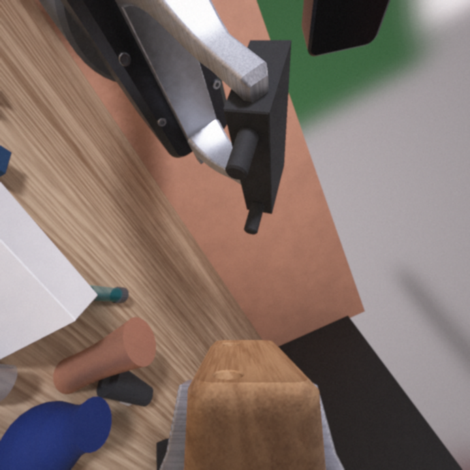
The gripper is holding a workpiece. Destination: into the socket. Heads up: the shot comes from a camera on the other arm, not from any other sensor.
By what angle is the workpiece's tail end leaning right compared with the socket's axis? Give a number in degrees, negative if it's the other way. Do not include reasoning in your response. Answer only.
16
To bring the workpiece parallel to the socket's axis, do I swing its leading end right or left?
right
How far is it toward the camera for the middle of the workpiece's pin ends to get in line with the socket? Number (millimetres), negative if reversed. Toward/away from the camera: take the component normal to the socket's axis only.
-6.8
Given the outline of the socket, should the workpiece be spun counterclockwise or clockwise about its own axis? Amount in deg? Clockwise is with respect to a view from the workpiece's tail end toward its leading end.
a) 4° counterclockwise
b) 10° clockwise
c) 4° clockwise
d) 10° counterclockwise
d
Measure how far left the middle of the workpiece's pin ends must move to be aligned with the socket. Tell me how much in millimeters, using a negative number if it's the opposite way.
5.1
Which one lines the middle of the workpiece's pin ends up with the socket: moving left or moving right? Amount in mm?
5.1 mm left
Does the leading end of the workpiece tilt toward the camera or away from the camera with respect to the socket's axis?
toward
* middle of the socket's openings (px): (230, 355)
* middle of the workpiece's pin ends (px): (244, 209)
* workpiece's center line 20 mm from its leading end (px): (258, 164)
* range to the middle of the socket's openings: 8.6 cm
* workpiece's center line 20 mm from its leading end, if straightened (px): (244, 160)
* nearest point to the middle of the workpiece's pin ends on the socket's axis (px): (230, 216)
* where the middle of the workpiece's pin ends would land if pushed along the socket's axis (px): (246, 360)
